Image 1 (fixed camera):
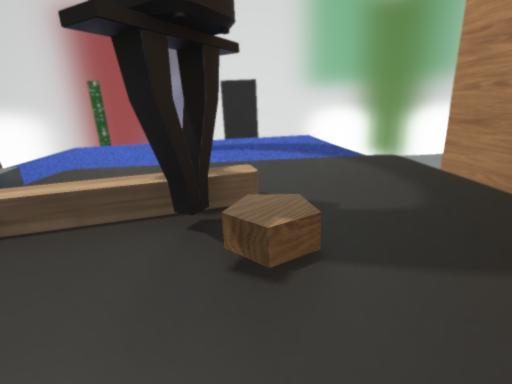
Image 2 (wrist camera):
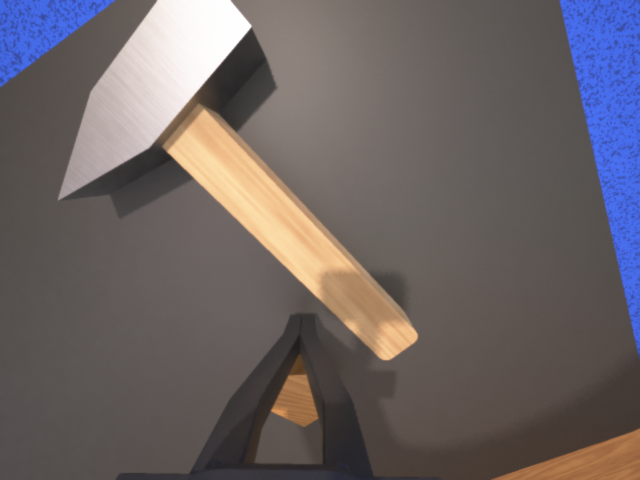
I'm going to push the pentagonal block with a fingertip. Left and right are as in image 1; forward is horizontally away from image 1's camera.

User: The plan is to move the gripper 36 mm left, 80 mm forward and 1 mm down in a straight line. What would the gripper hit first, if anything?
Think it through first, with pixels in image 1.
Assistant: Path of the gripper's tip: (191, 209) to (171, 179)
Height above the table: 11 mm to 10 mm
After 15 mm, a finger hits the hammer at (187, 179).
Answer: The hammer
